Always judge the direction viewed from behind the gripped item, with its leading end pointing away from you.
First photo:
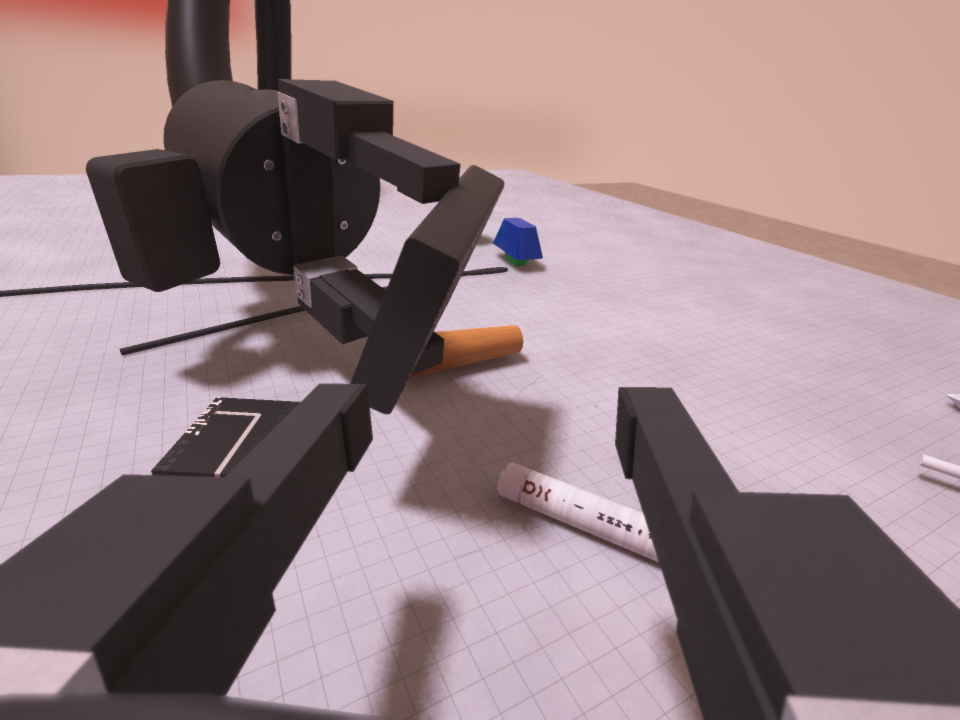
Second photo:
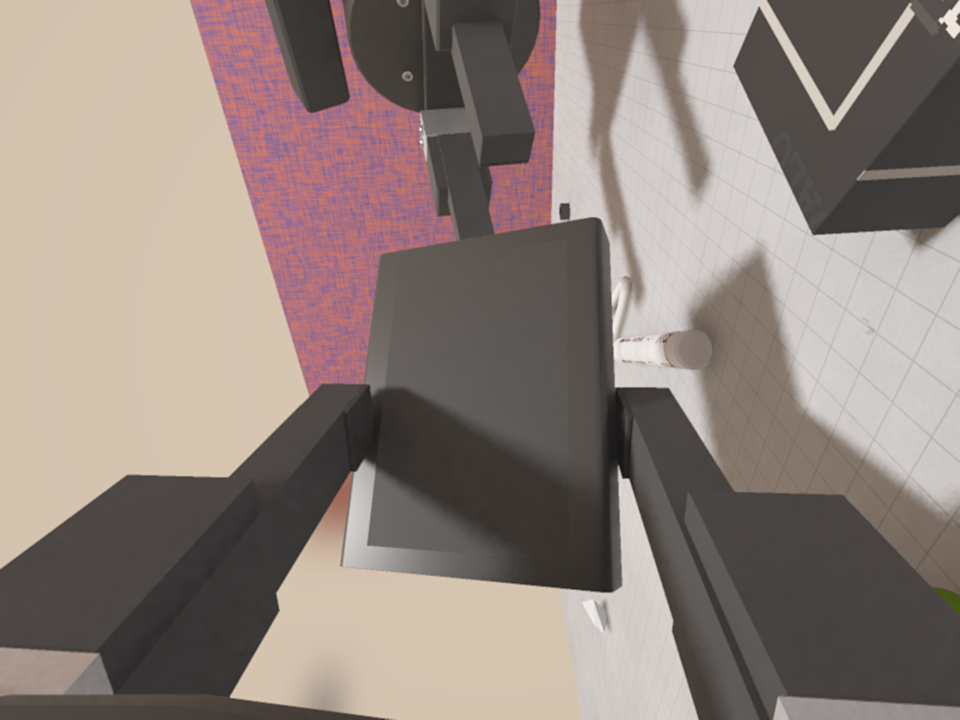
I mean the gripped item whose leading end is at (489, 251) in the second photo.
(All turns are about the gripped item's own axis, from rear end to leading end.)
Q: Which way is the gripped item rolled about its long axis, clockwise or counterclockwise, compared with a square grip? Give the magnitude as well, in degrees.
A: Counterclockwise, 18°
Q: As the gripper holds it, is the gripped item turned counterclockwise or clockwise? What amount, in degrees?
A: Counterclockwise, 18°
